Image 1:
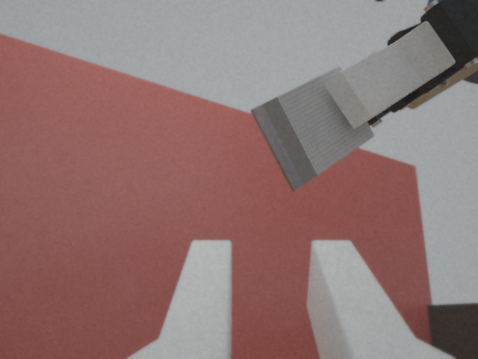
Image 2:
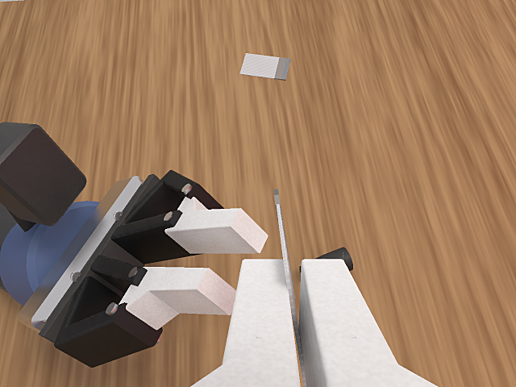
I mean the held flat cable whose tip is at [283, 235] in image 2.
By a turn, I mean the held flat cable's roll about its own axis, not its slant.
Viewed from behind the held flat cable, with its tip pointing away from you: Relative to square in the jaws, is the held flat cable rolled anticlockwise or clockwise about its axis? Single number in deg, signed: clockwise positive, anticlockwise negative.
-9.7
